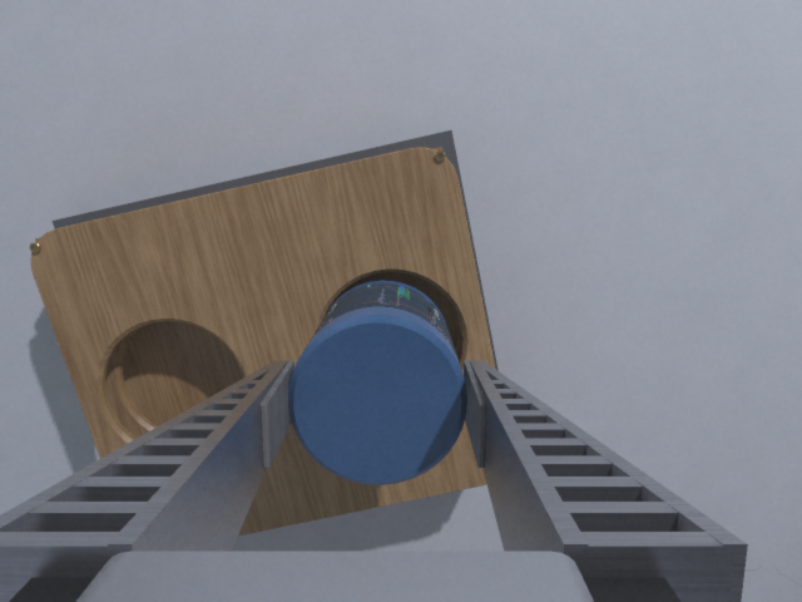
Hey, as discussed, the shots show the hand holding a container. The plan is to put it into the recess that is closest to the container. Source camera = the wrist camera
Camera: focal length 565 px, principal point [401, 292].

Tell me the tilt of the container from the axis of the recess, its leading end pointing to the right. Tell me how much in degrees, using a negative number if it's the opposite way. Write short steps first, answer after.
Leading end at [384, 343]
50 mm back along its center line: [379, 383]
If it were straight, that would be at [382, 388]
The difference has a component of 2.3 px to the left
At about 3.02 px/mm, that's 2.3 / 3.02 = 0.8 mm
Its tail end leans asin(0.8 / 50) = 1° that way, so its leading end points to the right
=> 1
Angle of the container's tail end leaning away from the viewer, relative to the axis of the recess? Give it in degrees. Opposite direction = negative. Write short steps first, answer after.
Leading end at [384, 343]
50 mm back along its center line: [379, 383]
If it were straight, that would be at [382, 388]
The difference has a component of 5.0 px toward the viewer
At about 2.85 px/mm, that's 5.0 / 2.85 = 1.8 mm
Its tail end leans asin(1.8 / 50) = 2° that way, so its leading end points away from the viewer
=> -2
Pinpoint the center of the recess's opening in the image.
[391, 344]
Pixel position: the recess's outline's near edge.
[393, 272]
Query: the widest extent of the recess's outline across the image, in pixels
145
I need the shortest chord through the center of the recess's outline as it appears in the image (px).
138
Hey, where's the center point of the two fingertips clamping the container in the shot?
[379, 386]
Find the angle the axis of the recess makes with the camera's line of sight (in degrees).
17
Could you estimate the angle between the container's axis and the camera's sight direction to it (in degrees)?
15
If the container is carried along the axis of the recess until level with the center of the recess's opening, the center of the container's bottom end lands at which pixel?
[384, 342]
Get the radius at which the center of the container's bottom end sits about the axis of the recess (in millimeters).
3.2
